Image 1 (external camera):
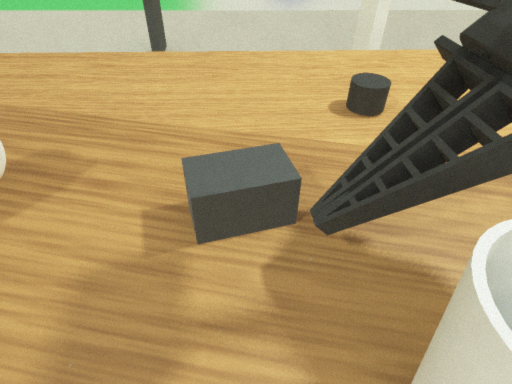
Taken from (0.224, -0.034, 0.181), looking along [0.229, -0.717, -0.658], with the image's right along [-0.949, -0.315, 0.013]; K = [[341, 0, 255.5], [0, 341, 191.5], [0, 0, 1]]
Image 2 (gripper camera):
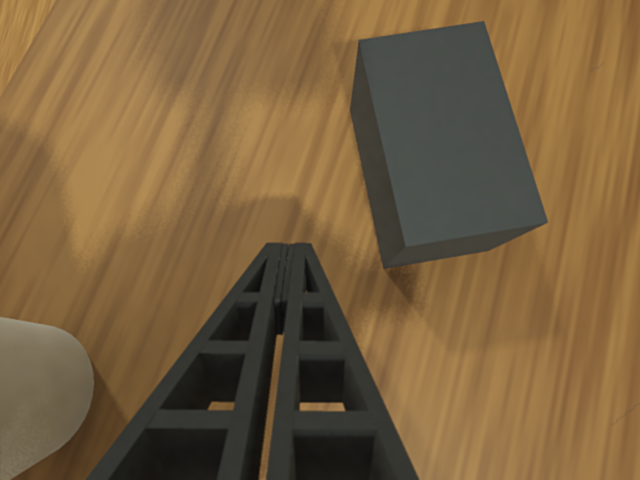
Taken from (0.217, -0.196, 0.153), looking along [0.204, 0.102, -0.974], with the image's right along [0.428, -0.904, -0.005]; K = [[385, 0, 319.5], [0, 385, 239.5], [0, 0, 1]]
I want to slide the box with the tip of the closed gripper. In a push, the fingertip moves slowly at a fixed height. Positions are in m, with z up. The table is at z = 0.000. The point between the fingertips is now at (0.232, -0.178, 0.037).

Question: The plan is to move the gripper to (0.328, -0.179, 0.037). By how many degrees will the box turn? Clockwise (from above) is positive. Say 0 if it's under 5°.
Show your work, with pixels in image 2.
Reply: The push goes from (289, 259) to (413, 20).
In image 2, it goes mostly up.
The center of mass is at (429, 155). Projected to the push's height, it's at (442, 134).
The push's line passes left of the center of mass.
Pushing up, left of the center of mass, turns it clockwise.
Answer: 25

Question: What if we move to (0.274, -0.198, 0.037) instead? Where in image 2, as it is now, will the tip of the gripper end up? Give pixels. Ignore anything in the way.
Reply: (403, 167)

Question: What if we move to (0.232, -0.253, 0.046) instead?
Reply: (543, 373)

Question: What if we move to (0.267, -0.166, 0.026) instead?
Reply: (307, 163)

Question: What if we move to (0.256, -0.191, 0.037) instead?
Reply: (361, 209)
